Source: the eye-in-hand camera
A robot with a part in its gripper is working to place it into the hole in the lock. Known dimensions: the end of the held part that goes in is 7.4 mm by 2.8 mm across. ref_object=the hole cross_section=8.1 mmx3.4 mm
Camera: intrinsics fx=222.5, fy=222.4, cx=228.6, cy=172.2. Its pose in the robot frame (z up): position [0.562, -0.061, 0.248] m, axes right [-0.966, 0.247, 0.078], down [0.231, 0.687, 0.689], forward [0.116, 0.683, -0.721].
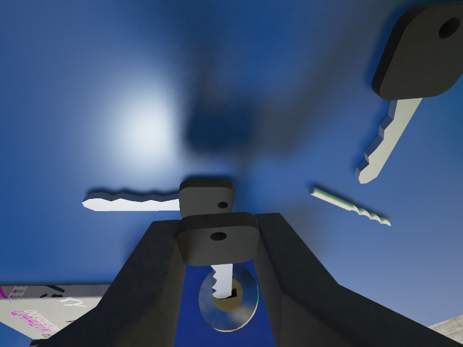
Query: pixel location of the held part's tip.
(221, 294)
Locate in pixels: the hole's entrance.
(227, 293)
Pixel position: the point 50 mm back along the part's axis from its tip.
(217, 226)
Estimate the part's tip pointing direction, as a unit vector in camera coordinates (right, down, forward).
[-0.01, 0.71, 0.70]
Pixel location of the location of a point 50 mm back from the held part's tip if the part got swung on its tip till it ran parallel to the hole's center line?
(166, 230)
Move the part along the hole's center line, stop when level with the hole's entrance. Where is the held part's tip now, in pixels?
(227, 301)
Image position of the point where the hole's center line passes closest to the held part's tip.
(221, 286)
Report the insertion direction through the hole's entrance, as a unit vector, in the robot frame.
[0.00, 1.00, 0.00]
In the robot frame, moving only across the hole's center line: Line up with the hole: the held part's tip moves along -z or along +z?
-z
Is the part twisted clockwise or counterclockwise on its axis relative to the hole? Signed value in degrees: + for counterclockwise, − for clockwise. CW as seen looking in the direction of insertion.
0
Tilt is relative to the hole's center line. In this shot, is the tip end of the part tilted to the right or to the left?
It's tilted to the left.
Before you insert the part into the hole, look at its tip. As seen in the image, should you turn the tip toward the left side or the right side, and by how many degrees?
The right side, 15 degrees
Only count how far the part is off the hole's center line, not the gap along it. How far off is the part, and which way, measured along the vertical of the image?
3 mm toward the bottom
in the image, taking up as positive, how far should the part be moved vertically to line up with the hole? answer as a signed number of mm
+3 mm
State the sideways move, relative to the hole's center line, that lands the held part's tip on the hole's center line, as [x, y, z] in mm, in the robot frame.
[-0.3, 0.0, -2.9]
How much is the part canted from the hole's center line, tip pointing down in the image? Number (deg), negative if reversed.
0
